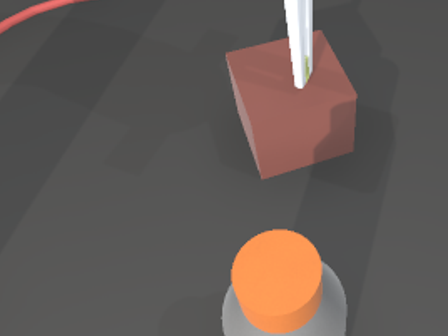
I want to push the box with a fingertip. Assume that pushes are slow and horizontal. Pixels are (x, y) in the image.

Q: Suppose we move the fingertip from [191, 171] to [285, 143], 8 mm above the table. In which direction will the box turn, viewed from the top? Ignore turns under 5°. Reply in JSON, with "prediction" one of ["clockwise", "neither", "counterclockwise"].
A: {"prediction": "counterclockwise"}

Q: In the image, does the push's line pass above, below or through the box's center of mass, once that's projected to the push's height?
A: Below it

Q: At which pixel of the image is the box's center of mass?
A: [291, 104]

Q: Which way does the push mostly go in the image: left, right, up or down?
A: right
